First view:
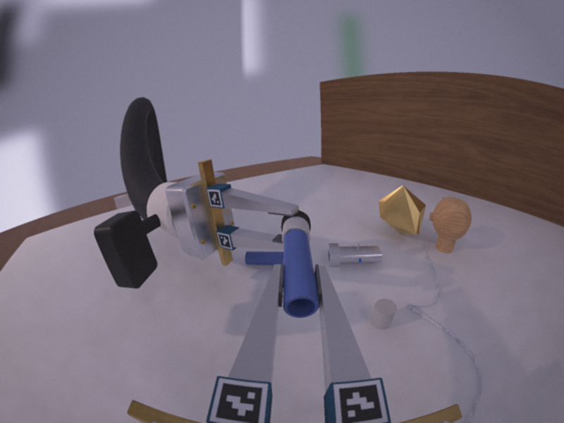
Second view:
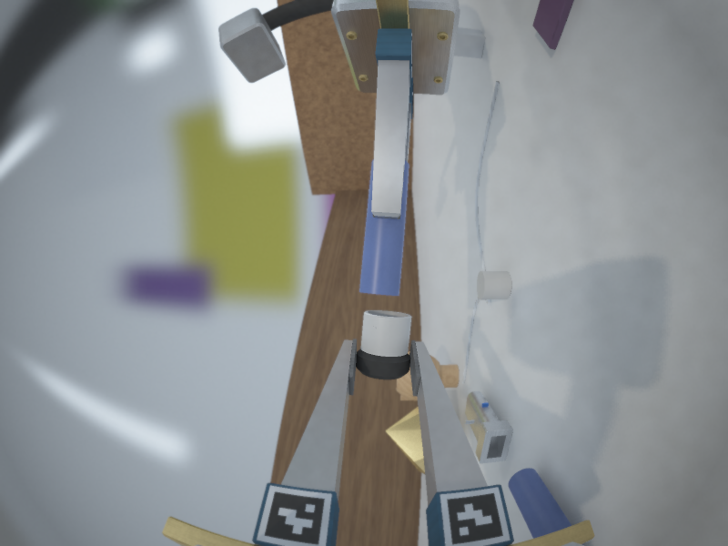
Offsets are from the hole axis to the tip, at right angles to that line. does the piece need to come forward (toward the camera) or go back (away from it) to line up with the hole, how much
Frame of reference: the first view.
back, 4.1 mm
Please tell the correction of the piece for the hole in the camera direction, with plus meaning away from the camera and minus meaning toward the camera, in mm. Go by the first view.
+4.1 mm
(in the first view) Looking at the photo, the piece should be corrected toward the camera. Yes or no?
No
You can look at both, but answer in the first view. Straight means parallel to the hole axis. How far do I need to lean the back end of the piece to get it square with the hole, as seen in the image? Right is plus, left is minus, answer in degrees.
-2°
